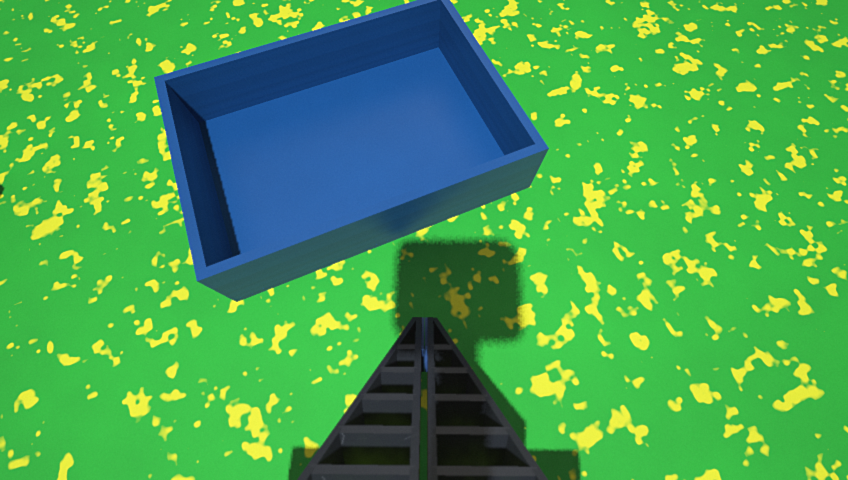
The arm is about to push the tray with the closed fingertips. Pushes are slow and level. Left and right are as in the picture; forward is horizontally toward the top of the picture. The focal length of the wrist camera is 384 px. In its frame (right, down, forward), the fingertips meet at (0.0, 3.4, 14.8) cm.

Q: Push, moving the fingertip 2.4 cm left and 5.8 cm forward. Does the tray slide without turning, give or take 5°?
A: Yes
